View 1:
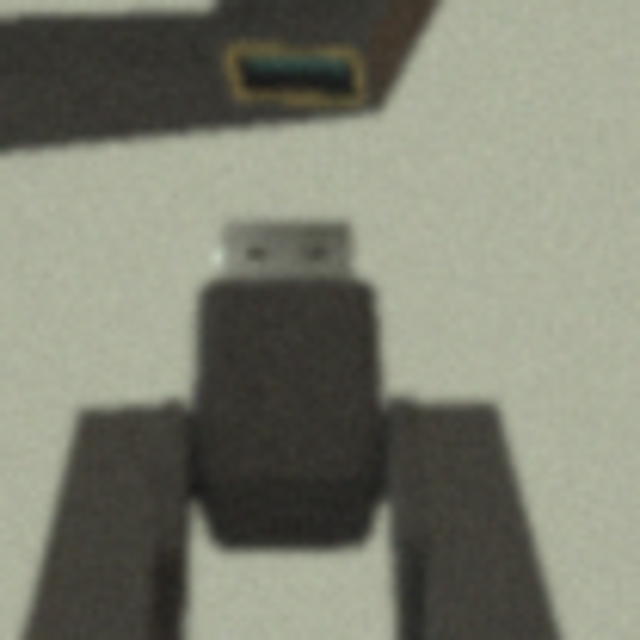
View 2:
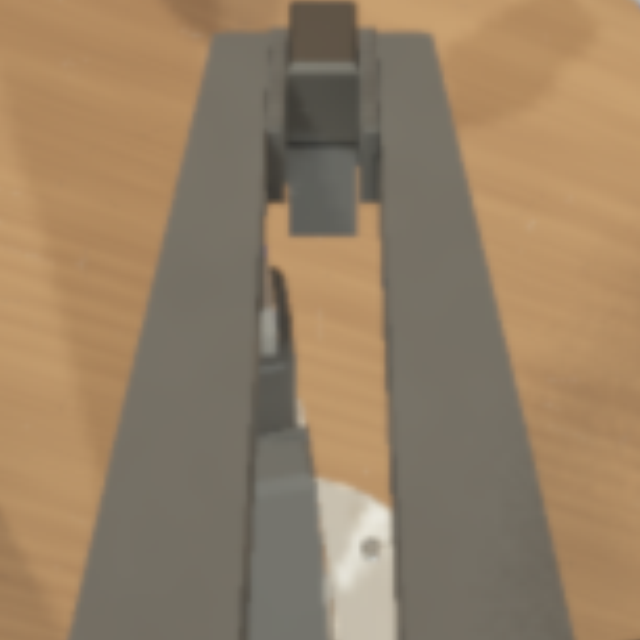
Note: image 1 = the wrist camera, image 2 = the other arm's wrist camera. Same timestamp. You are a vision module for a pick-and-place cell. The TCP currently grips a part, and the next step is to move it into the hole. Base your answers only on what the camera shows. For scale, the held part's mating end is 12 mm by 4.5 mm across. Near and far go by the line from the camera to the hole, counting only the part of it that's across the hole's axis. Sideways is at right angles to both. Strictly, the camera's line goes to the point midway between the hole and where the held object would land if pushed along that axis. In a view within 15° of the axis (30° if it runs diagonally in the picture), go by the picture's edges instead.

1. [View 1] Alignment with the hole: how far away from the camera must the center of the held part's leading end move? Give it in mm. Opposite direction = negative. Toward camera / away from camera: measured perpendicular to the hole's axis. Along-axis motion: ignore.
-6.1

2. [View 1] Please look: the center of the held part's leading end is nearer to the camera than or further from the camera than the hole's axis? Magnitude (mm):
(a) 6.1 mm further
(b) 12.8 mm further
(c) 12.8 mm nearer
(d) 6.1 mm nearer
a

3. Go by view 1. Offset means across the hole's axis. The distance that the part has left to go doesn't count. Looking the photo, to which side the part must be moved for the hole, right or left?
Left

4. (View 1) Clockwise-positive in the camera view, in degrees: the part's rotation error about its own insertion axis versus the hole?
9°

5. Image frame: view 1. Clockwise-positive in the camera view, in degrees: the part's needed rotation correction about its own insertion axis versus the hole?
-9°

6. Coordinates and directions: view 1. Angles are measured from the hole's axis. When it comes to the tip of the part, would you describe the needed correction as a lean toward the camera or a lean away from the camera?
Toward

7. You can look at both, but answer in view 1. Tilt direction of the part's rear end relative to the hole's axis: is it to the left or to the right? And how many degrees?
16° right
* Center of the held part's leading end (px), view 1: (286, 240)
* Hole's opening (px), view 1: (295, 74)
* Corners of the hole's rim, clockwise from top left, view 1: (231, 50), (353, 55), (360, 99), (240, 94)
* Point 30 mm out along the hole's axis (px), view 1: (181, 261)
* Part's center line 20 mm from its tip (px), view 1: (288, 373)
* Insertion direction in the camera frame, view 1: [0.31, -0.61, 0.73]
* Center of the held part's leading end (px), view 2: (252, 271)
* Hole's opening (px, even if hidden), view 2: (322, 196)
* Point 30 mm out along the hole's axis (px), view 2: (322, 377)
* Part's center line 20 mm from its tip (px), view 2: (258, 345)
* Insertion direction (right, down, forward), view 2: [0.02, -0.89, -0.46]
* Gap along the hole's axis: 13.9 mm
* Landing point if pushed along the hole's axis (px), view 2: (250, 184)
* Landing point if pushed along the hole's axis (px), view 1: (333, 157)

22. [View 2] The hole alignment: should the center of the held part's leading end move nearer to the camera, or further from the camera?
Nearer
